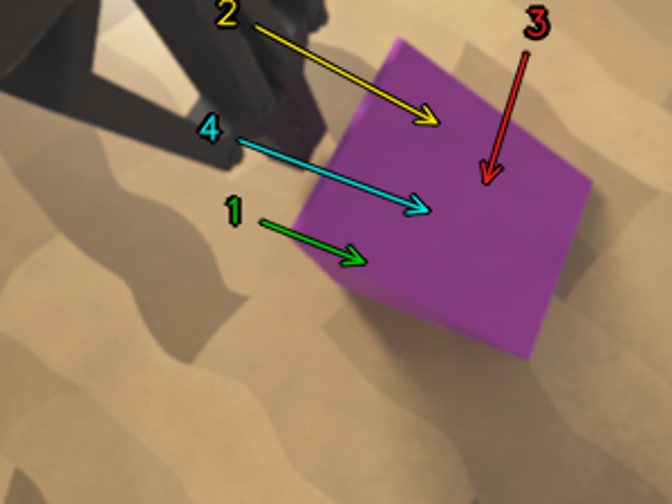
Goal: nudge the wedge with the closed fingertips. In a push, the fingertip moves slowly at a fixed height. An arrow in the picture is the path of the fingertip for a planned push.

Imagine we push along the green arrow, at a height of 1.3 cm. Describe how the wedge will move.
It slides, and turns counterclockwise by about 10° (seen from above).
